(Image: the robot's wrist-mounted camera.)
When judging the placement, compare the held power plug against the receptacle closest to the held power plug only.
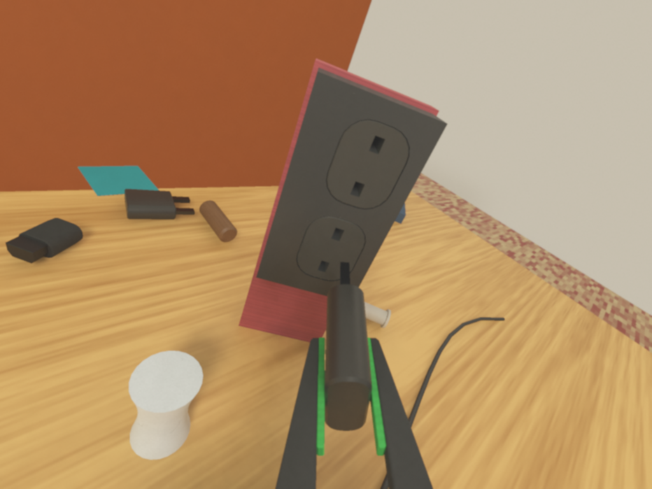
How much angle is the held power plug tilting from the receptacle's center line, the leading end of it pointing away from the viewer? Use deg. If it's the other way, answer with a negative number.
-6
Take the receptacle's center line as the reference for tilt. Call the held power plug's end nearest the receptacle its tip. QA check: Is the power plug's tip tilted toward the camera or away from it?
The tip is tilted 6° toward the camera.
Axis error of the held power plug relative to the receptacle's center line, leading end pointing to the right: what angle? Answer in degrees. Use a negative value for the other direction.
2
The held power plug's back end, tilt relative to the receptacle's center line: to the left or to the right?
left
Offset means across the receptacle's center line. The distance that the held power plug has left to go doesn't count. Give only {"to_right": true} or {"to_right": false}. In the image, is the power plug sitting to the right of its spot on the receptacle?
{"to_right": true}
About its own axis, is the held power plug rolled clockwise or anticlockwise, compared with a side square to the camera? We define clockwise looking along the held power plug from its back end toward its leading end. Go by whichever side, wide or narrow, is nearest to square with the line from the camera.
clockwise
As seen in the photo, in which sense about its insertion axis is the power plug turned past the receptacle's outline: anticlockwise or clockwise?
anticlockwise
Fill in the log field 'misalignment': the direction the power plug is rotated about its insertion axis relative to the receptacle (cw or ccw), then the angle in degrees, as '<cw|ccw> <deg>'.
ccw 20
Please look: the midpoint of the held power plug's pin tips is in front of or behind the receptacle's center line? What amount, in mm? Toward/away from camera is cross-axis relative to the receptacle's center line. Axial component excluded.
3 mm behind
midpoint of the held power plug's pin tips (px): (343, 283)
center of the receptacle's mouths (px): (330, 251)
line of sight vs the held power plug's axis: 47°
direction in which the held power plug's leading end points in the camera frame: [0.03, -0.64, 0.77]
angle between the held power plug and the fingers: 6°
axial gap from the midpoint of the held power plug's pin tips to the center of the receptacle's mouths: 24 mm
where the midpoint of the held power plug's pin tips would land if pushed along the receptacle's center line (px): (341, 254)
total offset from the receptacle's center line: 7 mm
